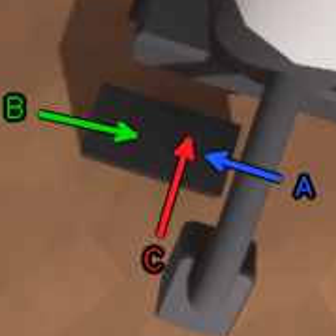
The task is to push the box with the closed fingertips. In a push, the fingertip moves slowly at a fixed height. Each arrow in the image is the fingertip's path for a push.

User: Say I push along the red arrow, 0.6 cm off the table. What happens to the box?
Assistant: It slides, and turns counterclockwise by about 35° (seen from above).
